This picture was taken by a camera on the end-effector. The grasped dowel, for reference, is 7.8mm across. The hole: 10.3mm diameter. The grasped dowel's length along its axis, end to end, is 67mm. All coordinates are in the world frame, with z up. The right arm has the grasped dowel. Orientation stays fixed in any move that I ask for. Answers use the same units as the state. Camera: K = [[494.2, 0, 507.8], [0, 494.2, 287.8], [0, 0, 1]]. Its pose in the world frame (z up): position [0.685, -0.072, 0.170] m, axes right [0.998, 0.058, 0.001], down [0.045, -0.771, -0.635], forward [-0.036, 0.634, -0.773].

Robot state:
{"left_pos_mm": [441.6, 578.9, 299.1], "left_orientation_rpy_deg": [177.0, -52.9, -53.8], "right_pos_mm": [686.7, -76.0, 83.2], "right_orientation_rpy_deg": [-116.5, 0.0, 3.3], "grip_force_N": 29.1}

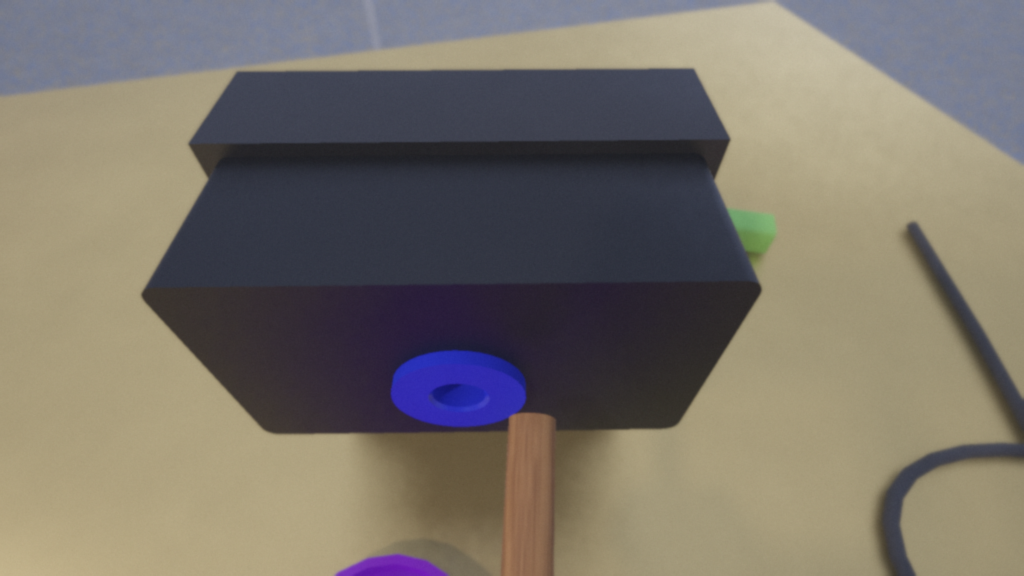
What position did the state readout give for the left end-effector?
[441.6, 578.9, 299.1]
